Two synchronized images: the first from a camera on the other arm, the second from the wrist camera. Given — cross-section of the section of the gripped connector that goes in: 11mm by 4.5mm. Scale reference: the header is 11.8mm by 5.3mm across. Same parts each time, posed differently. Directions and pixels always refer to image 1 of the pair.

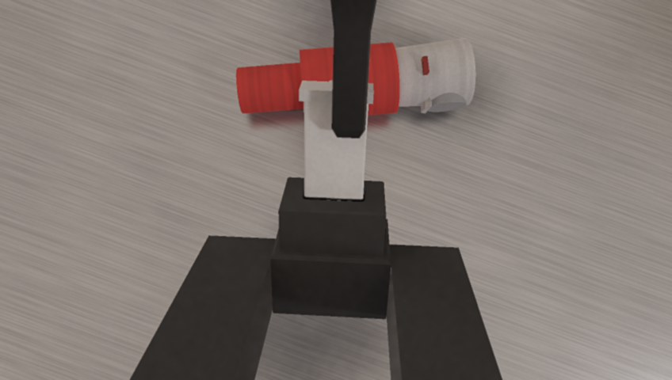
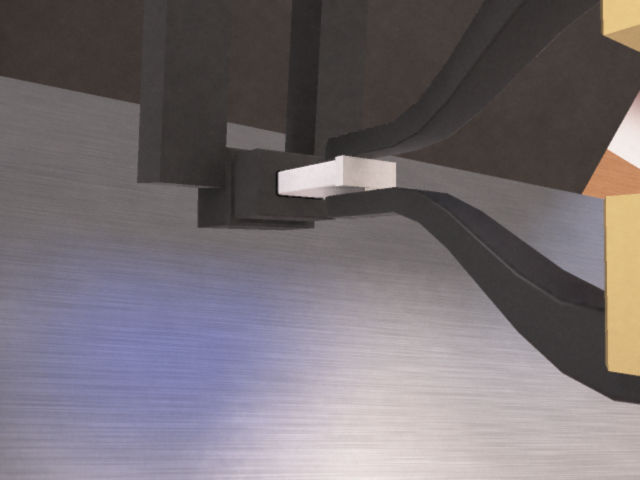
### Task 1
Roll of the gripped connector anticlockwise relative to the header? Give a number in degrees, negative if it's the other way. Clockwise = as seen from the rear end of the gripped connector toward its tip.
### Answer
0
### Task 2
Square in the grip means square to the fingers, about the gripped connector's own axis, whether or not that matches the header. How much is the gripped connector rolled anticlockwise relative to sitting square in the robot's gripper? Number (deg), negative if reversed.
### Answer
0
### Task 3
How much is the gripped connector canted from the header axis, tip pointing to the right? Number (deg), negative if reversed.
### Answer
0
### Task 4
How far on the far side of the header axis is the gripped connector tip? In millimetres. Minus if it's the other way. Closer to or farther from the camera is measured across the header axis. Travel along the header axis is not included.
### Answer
0
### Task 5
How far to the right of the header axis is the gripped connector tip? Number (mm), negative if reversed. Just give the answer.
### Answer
0
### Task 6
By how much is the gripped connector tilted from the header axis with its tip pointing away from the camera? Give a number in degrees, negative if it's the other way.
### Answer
0
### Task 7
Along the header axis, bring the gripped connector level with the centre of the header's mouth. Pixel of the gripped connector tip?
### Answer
(334, 193)
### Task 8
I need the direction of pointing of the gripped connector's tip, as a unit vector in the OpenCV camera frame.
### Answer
[-0.02, 0.88, 0.47]

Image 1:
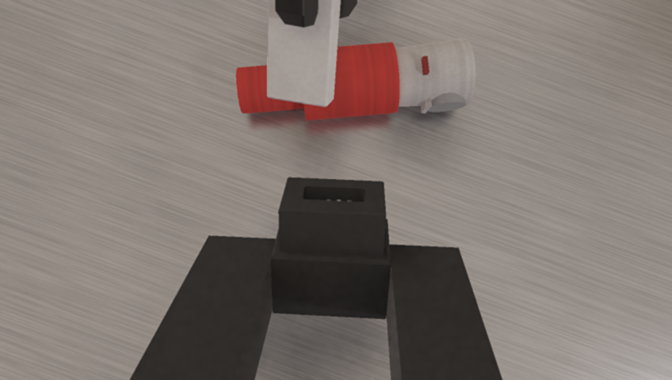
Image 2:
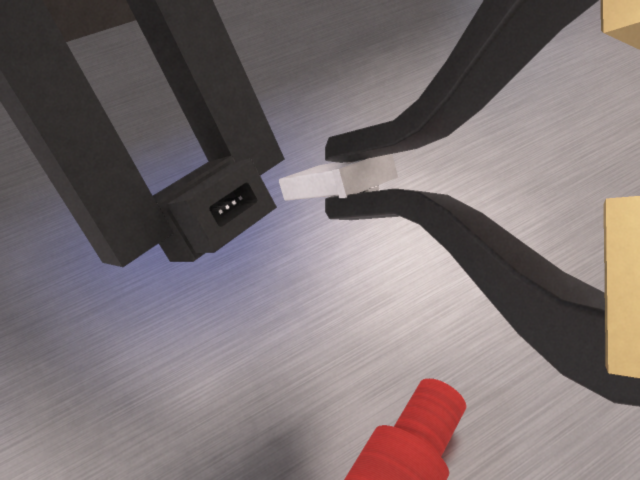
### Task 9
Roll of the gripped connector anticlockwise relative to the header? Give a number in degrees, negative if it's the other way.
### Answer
-13
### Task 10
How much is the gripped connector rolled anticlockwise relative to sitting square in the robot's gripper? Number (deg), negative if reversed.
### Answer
+20
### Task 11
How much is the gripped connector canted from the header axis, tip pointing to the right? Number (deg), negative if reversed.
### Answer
-3
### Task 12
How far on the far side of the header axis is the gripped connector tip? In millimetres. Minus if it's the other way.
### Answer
+1
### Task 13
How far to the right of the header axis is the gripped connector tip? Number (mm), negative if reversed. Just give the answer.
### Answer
-6
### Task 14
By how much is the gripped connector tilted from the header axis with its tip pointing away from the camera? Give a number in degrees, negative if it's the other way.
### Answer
0
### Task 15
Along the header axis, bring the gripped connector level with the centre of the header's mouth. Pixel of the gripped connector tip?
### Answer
(300, 192)
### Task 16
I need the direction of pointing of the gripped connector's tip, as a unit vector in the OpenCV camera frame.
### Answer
[-0.07, 0.88, 0.47]

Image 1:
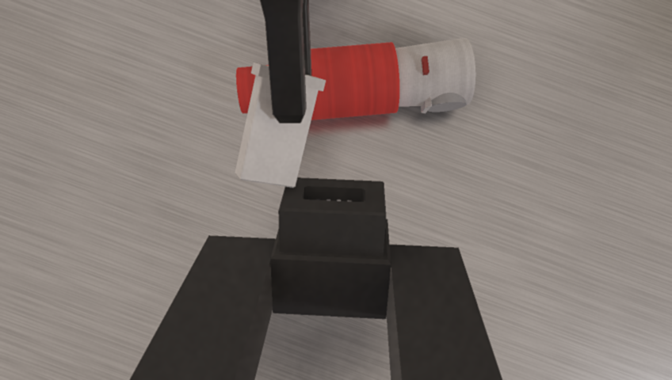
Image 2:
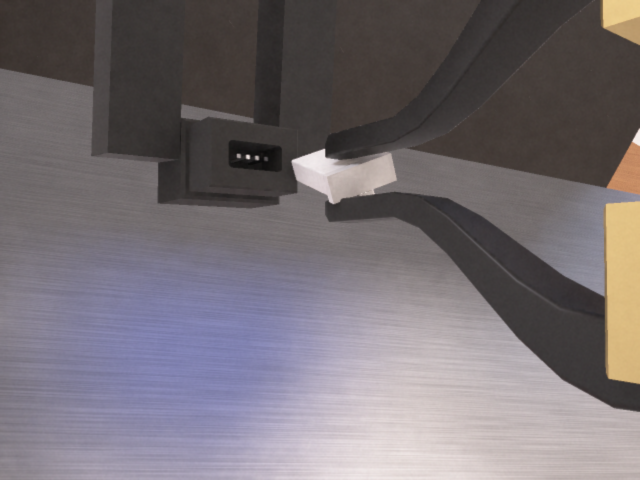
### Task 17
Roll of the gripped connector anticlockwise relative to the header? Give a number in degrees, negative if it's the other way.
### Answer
+24
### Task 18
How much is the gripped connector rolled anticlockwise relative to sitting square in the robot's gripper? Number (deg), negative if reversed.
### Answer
+22
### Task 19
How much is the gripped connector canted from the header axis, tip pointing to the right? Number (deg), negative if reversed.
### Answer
-14
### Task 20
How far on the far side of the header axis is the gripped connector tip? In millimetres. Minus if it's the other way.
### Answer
+2
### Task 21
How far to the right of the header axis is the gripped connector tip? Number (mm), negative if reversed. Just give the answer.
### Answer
-13
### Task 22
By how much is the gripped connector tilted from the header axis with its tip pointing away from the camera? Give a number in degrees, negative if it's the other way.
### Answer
-15
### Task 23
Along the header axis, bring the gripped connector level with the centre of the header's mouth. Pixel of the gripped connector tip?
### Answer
(265, 190)
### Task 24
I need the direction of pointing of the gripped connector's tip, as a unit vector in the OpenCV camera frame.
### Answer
[-0.24, 0.95, 0.21]

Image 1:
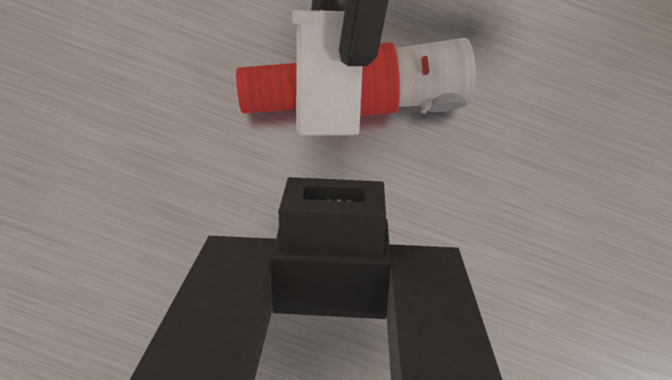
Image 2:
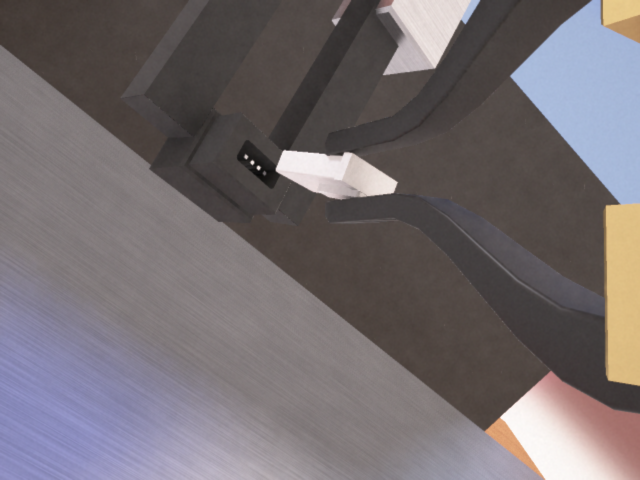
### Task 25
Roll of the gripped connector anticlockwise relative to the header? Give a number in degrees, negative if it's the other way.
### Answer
+12
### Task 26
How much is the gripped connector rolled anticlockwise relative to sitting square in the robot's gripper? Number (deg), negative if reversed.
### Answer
-19
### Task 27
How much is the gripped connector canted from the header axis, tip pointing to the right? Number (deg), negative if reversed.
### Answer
0
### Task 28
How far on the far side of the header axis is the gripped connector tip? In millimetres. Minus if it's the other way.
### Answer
+1
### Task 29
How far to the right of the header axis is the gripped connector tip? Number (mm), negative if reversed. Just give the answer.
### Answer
-1
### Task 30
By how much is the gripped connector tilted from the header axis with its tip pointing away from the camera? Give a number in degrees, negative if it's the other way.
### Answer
-8
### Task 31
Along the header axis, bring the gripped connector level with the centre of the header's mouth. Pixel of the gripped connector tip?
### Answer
(326, 190)
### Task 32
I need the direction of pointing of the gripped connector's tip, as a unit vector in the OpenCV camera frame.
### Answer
[-0.03, 0.94, 0.34]
